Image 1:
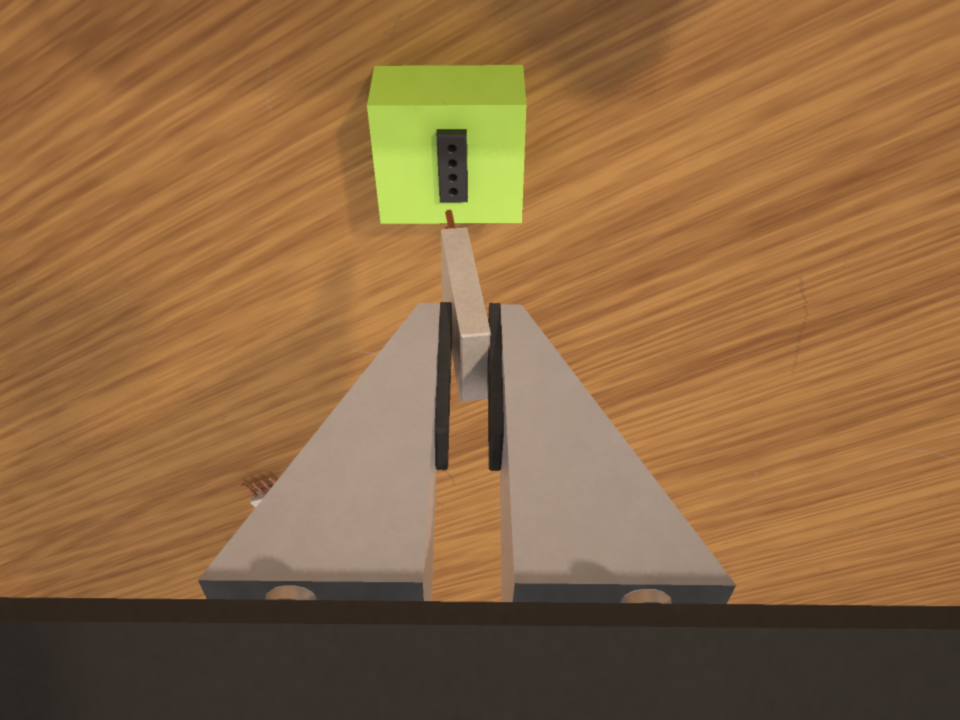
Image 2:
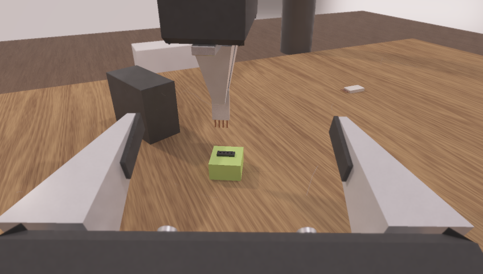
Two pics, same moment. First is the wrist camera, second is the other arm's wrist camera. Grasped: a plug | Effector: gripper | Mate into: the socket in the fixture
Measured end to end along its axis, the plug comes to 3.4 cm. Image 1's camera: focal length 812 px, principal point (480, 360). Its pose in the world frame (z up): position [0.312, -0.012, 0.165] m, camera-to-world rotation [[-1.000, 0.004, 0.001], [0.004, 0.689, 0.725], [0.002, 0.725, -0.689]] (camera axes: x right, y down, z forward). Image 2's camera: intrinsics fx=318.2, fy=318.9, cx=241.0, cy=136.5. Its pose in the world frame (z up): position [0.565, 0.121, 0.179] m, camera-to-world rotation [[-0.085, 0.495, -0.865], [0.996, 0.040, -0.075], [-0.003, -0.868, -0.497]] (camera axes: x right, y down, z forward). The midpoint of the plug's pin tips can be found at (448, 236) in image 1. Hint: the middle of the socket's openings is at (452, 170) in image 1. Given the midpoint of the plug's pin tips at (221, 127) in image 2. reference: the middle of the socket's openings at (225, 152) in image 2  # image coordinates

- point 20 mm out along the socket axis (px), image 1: (450, 229)
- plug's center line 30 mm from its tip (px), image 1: (471, 351)
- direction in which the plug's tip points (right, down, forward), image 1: [-0.14, -0.71, 0.69]
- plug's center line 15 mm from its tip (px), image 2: (220, 111)
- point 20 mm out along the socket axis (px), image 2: (225, 133)
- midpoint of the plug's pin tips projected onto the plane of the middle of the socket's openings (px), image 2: (222, 152)
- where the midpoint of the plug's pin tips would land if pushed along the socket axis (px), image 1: (452, 156)
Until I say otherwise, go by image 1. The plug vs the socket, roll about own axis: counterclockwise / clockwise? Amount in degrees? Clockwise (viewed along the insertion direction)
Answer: clockwise, 2 degrees
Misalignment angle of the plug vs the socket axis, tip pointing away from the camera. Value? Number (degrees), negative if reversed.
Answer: 1
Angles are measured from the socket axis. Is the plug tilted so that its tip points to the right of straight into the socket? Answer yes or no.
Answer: no
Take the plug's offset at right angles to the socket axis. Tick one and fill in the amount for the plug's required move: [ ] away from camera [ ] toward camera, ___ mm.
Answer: Away from camera, 3.4 mm
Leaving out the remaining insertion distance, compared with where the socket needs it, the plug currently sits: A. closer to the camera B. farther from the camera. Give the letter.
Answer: A
